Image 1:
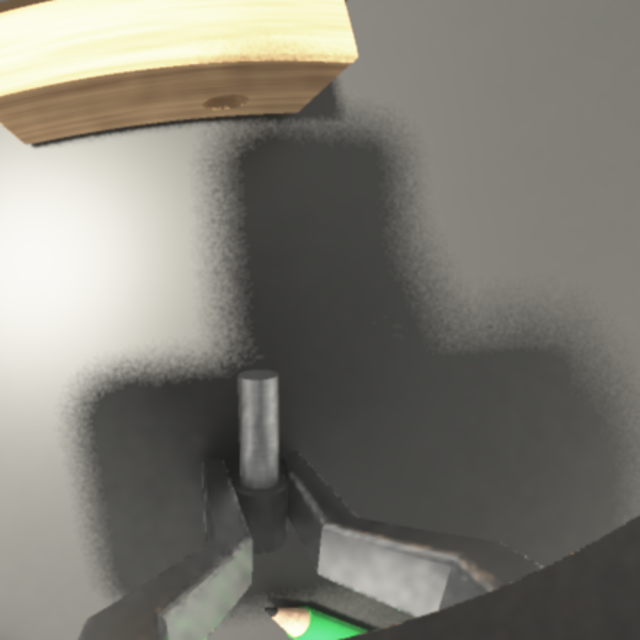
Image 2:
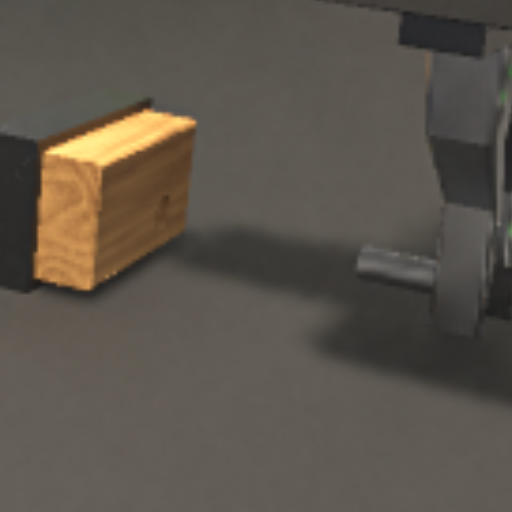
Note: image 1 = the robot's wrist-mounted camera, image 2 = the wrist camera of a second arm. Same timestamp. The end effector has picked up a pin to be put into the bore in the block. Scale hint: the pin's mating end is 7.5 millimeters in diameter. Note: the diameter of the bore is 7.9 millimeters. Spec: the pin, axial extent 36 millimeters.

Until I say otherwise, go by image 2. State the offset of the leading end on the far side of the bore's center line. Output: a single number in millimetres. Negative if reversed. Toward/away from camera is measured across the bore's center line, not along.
0.5
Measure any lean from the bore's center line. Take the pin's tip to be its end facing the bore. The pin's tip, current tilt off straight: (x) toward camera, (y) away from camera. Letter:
y
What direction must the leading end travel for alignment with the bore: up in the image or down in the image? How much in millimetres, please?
up, 1.7 mm
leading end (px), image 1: (258, 374)
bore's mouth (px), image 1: (225, 102)
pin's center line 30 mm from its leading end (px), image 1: (259, 517)
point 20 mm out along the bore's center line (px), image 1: (242, 214)
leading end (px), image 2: (362, 262)
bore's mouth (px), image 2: (163, 211)
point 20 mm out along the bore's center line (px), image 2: (243, 229)
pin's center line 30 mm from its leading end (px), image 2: (491, 290)
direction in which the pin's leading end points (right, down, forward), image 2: [-0.92, -0.22, 0.33]
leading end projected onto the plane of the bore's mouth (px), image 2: (162, 218)
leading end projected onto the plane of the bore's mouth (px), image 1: (224, 105)
